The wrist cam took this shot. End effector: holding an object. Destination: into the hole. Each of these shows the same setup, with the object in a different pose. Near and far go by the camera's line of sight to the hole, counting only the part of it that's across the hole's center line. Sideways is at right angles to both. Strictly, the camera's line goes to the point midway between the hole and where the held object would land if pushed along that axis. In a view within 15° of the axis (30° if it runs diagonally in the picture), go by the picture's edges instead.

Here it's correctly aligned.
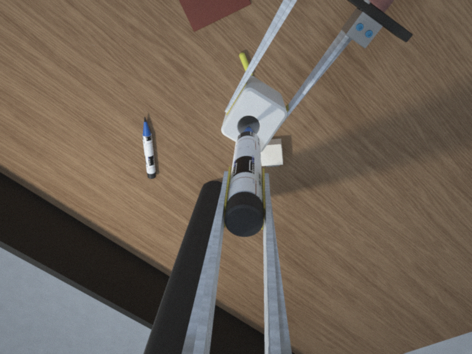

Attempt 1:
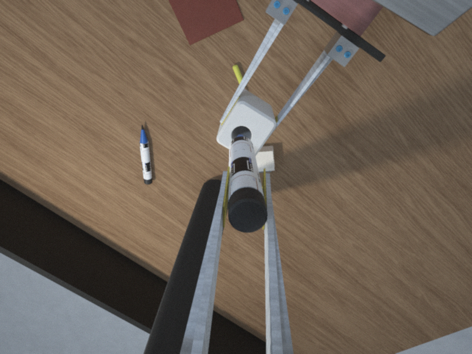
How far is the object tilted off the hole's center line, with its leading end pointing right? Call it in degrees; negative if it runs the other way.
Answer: -2.6
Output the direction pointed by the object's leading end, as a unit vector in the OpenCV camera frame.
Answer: [-0.01, -0.39, 0.92]

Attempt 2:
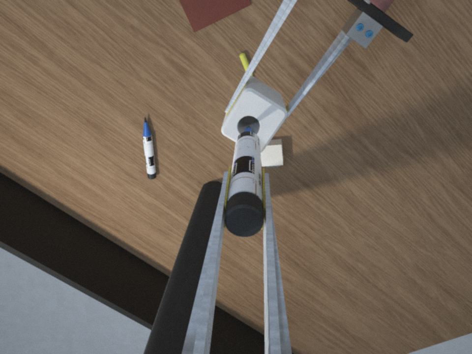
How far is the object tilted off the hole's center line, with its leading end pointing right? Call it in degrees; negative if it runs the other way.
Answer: -0.1
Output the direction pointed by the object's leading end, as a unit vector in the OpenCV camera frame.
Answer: [0.05, -0.45, 0.89]

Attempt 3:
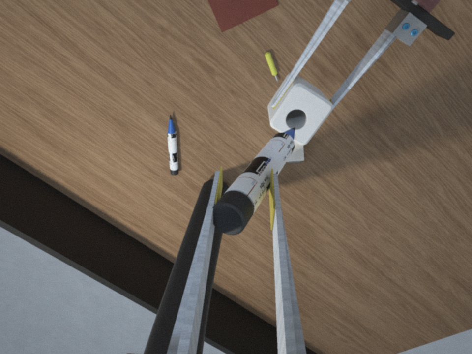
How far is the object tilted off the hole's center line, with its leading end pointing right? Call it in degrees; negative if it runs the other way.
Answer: 17.8
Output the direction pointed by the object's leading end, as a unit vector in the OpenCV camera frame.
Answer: [0.38, -0.43, 0.82]

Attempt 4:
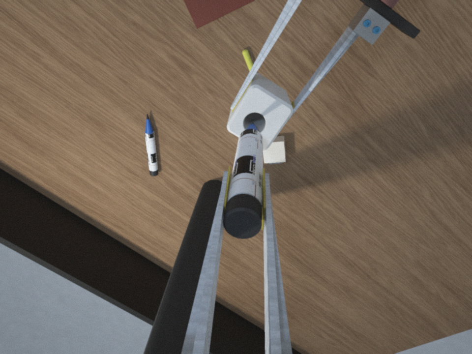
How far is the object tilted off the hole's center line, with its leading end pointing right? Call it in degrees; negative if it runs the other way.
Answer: 1.6
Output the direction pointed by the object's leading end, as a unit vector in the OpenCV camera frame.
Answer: [0.08, -0.48, 0.87]

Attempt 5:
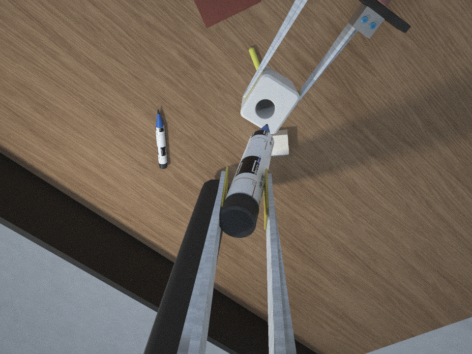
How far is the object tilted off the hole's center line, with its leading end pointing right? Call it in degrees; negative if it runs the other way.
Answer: 7.8
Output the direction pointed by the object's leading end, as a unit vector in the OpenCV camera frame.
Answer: [0.18, -0.47, 0.86]

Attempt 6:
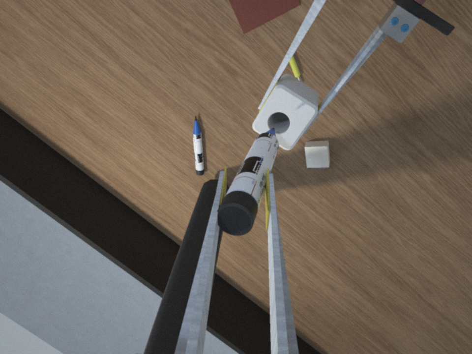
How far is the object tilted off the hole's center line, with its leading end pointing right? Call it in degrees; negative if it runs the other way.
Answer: 0.0
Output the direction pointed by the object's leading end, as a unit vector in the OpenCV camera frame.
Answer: [0.23, -0.44, 0.87]

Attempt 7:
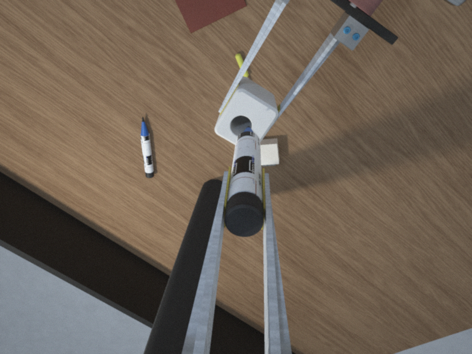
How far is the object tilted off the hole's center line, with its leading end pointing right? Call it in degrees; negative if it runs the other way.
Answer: 0.0
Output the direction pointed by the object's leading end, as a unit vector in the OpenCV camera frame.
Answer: [0.05, -0.45, 0.89]
